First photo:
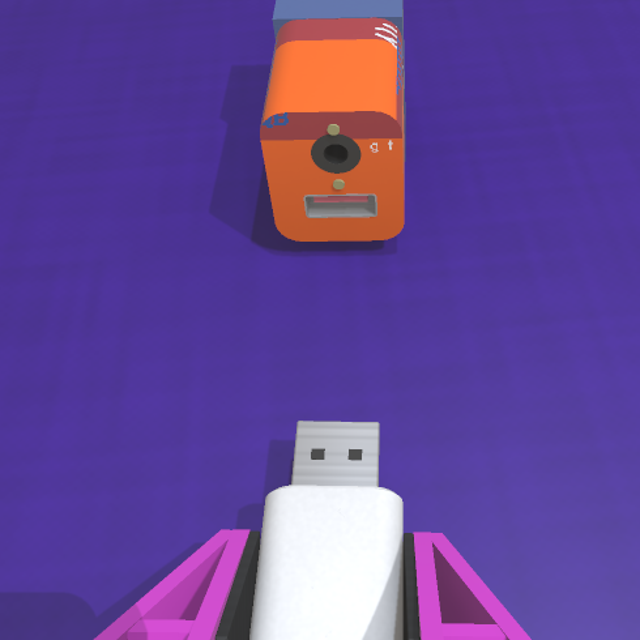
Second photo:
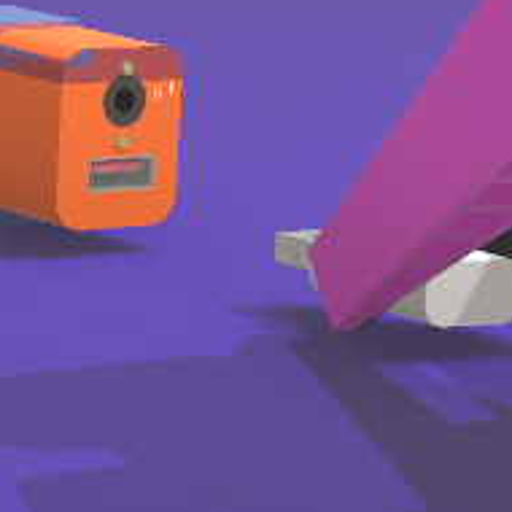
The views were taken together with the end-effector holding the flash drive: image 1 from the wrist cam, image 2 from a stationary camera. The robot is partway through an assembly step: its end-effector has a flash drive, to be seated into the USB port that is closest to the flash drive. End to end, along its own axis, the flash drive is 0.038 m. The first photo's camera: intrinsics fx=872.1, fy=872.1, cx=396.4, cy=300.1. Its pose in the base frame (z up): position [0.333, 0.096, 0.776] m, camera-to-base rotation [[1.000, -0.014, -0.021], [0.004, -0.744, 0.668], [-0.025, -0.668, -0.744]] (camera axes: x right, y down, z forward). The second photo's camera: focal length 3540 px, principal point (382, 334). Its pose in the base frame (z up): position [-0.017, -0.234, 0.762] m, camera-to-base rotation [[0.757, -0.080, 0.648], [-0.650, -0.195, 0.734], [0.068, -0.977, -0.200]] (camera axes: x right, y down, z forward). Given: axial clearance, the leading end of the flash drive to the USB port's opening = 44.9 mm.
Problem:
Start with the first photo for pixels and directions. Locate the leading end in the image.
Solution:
(338, 429)
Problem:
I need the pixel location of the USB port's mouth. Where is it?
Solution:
(341, 206)
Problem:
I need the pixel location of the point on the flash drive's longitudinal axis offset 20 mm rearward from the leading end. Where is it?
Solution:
(331, 556)
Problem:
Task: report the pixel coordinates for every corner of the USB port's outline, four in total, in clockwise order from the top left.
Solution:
(305, 196), (374, 195), (375, 215), (308, 216)
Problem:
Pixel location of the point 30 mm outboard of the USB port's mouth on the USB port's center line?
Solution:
(332, 335)
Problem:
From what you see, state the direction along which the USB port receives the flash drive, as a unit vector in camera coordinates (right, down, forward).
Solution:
[0.00, -0.74, 0.67]
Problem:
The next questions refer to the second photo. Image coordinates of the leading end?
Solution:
(305, 245)
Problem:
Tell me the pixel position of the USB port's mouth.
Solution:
(120, 173)
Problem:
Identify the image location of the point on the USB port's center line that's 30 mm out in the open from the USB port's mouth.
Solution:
(237, 205)
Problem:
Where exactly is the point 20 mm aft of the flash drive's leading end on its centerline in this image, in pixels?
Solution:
(391, 269)
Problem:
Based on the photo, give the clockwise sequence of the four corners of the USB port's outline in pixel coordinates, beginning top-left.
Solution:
(90, 160), (152, 156), (150, 186), (88, 190)
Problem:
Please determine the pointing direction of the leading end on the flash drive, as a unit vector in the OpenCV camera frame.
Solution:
[-0.65, -0.20, 0.73]
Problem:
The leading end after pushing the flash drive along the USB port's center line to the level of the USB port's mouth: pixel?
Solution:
(127, 195)
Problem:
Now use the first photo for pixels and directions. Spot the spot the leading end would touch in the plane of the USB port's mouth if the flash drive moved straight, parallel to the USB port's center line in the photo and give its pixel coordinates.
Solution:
(350, 220)
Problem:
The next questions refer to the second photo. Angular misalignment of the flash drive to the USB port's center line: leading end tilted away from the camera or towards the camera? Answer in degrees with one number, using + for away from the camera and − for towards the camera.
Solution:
0
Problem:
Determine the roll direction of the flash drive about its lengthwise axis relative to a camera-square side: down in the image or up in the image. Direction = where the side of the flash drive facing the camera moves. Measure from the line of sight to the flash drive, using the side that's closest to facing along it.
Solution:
Down
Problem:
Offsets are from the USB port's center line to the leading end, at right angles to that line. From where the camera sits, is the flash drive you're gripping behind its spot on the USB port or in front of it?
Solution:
Behind
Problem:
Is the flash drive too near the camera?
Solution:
No
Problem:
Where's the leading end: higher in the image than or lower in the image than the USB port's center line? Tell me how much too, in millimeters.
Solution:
Lower, 3.1 mm
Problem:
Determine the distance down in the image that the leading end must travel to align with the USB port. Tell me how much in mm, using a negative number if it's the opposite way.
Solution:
-3.1
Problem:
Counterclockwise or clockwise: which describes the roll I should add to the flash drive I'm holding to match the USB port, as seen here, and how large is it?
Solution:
Counterclockwise, 3°.
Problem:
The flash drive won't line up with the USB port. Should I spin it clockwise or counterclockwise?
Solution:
Spin it 3° counterclockwise.
